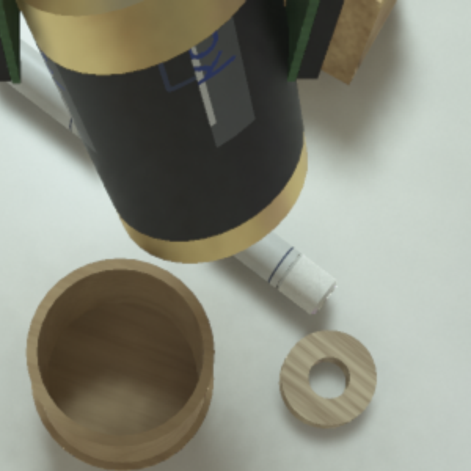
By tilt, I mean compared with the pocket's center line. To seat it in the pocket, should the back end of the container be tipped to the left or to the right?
right
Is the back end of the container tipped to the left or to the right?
left
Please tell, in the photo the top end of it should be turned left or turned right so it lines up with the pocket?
right
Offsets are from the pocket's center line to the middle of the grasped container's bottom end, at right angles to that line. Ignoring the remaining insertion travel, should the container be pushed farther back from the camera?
No.
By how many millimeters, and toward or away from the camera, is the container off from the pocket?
25.8 mm away from the camera.
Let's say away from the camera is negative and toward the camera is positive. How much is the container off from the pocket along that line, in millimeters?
-25.8 mm
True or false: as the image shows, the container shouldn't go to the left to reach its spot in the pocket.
False
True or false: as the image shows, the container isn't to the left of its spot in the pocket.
True
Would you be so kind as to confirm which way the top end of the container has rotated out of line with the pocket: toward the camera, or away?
Away
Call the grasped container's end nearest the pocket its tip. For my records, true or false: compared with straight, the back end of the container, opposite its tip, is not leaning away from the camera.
False
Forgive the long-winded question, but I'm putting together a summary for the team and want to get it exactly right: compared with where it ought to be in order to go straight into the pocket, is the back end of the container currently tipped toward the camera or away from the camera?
Away
